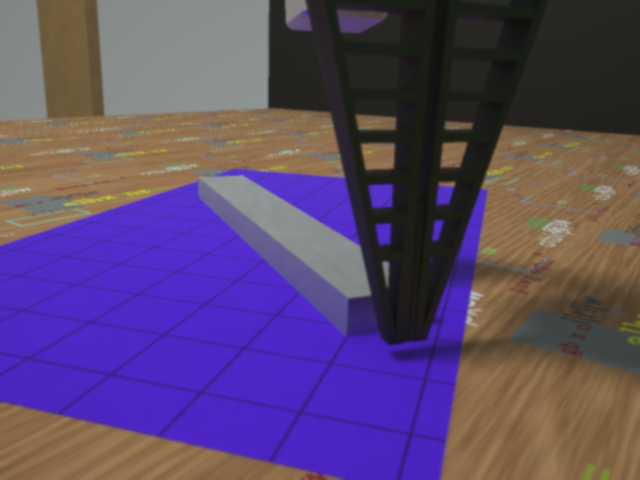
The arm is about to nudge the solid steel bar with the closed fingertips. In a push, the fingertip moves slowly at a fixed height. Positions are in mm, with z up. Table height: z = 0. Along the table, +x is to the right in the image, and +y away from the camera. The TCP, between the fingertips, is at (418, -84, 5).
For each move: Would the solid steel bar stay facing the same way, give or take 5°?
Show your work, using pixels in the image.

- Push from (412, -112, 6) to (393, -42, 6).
Center of mass: (276, 227)
Path: (393, 386) to (317, 284)
The line of the push goes through the center of mass.
That leaves almost no lever to turn it.
Answer: Yes
